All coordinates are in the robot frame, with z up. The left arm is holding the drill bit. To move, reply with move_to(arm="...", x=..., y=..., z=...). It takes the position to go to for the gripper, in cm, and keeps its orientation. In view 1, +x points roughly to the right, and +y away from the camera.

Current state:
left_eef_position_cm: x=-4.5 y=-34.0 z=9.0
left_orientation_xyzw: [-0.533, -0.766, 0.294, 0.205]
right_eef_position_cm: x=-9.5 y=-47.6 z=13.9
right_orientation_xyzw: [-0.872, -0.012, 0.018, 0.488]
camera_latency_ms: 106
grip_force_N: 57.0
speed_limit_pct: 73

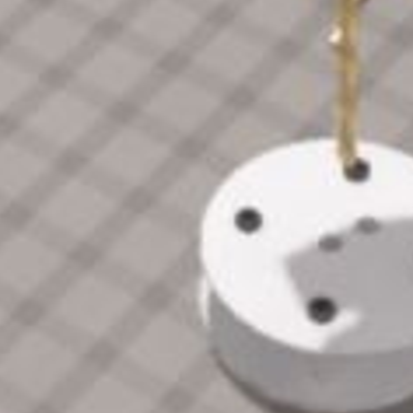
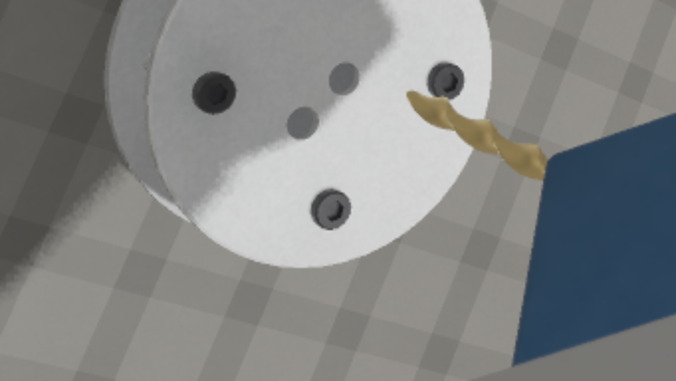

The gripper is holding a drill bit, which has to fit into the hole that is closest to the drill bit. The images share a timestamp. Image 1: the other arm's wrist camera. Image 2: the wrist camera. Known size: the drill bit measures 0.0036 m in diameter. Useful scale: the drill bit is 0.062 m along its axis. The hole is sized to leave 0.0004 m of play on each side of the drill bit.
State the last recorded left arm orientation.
[-0.533, -0.766, 0.294, 0.205]

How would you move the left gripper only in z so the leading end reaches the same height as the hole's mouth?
move_to(arm="left", x=-4.5, y=-34.0, z=6.7)
